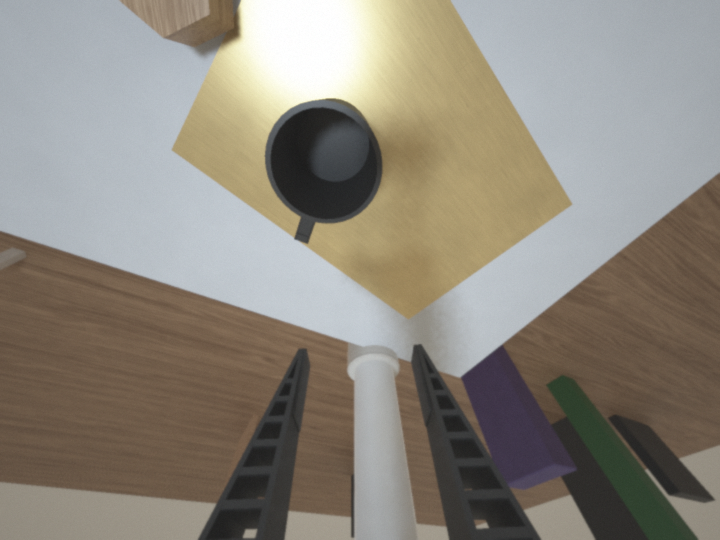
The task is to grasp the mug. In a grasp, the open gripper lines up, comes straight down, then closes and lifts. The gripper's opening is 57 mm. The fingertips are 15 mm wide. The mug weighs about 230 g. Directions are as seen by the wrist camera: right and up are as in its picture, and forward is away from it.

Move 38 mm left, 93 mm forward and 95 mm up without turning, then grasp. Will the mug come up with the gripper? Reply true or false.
true

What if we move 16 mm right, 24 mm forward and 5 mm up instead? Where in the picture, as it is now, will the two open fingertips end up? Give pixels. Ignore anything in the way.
(341, 336) and (428, 332)

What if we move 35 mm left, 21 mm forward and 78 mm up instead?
(260, 222) and (350, 219)
